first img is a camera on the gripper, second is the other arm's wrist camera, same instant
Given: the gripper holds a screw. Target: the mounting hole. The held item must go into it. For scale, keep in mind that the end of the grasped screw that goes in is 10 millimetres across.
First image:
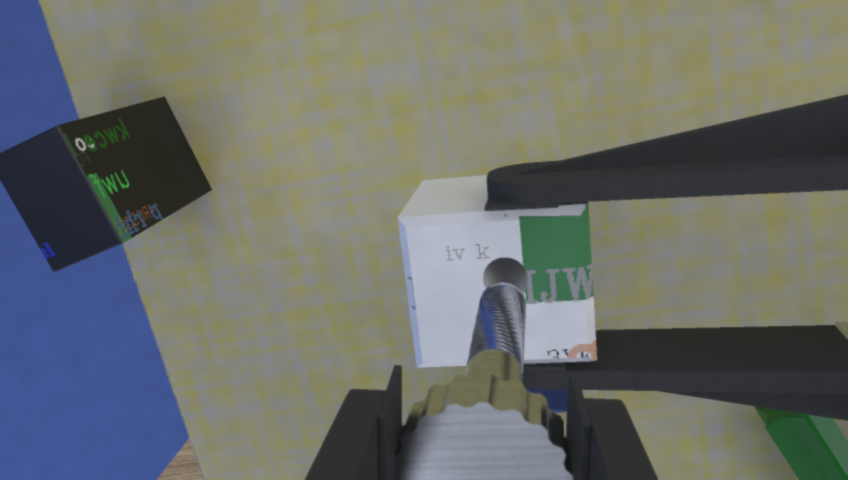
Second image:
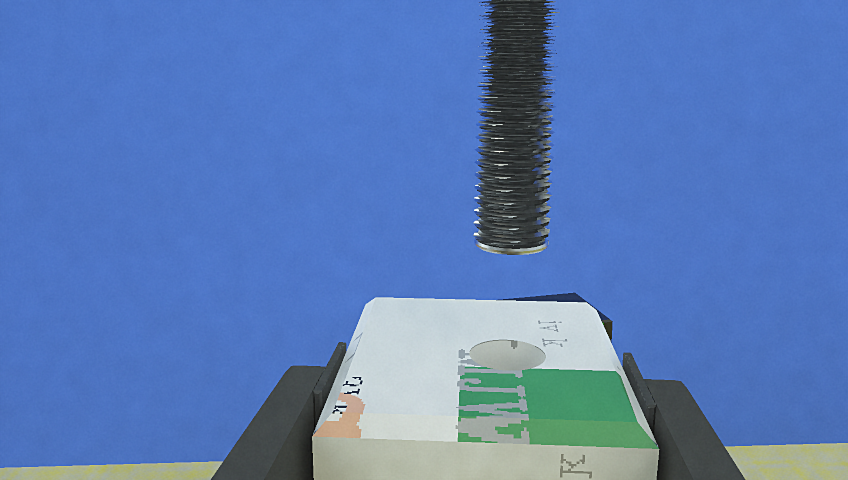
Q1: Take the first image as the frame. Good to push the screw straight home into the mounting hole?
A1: Yes. It's lined up and straight, so guide it straight in.
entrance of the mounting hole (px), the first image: (505, 278)
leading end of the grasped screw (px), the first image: (502, 303)
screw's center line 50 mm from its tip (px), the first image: (486, 430)
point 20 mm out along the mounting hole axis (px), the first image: (500, 311)
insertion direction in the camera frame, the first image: [0.15, -0.29, 0.94]
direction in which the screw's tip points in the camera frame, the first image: [0.15, -0.29, 0.94]
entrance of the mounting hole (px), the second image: (507, 354)
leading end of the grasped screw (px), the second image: (511, 245)
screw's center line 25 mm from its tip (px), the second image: (517, 46)
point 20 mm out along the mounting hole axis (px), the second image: (512, 210)
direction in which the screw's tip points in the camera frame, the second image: [0.00, 0.97, 0.26]
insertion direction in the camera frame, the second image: [0.00, 0.97, 0.26]
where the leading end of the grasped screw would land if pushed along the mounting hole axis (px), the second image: (507, 354)
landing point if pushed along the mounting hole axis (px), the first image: (505, 278)
